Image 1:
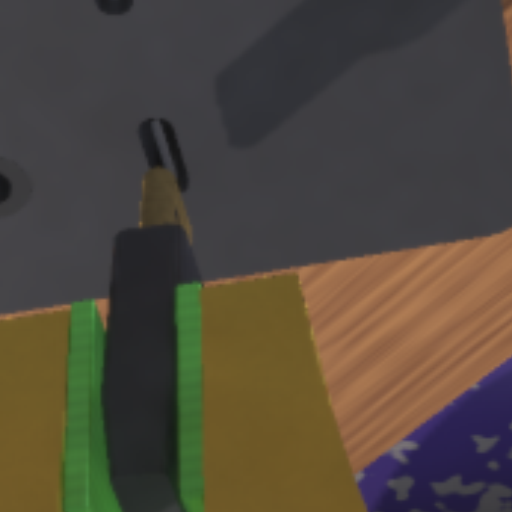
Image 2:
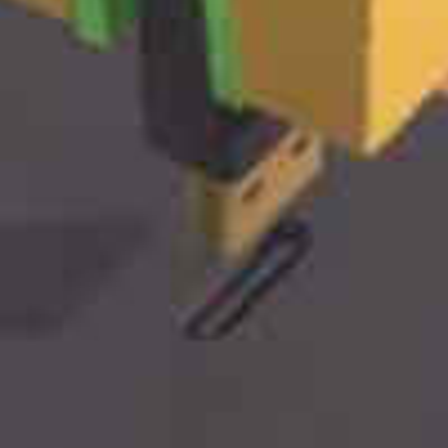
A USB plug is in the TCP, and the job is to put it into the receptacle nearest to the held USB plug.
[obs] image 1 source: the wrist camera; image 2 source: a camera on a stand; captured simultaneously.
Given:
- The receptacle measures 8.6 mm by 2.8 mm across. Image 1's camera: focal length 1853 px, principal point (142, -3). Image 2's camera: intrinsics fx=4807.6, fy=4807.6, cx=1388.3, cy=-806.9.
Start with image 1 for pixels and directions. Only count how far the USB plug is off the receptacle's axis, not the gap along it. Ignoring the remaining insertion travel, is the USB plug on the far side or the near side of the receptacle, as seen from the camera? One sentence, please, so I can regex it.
It is on the far side.

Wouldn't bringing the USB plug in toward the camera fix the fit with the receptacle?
Yes

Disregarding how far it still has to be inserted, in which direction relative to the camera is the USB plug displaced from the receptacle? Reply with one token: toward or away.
away

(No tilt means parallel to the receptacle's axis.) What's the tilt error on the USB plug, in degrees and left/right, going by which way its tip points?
3° right

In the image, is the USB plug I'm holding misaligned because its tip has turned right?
Yes
